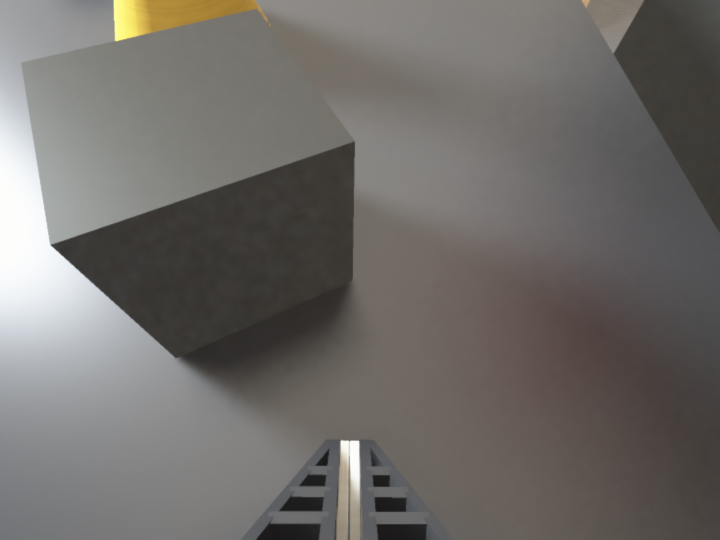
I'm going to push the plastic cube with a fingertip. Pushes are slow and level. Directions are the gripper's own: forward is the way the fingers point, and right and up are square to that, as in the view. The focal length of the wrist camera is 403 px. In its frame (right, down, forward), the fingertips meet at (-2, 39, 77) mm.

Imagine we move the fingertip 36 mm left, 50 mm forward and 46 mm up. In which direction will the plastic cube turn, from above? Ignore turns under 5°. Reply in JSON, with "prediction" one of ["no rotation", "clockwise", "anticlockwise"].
{"prediction": "no rotation"}
